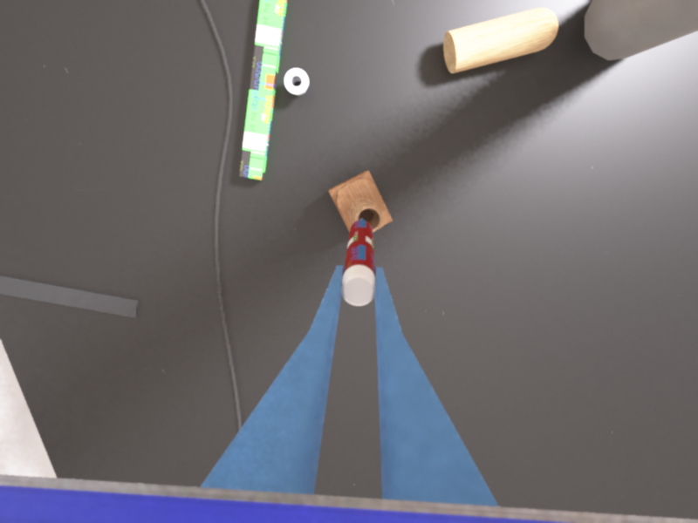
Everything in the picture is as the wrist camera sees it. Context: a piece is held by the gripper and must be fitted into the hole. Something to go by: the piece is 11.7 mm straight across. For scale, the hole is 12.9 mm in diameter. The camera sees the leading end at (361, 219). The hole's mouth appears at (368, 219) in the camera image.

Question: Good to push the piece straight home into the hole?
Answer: No. Swing the piece's rear end 4.6 degrees right and 6.5 degrees up in the image, pivoting on its leading end. Shift the piece 4.1 mm right. Then push it straight in.
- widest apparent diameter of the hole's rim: 22 px
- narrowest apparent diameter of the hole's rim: 22 px
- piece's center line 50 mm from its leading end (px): (360, 242)
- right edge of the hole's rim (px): (379, 219)
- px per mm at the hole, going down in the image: 1.7
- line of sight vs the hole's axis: 7.9 degrees
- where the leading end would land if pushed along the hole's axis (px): (361, 219)
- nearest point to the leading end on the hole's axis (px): (368, 219)
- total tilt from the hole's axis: 8.0 degrees
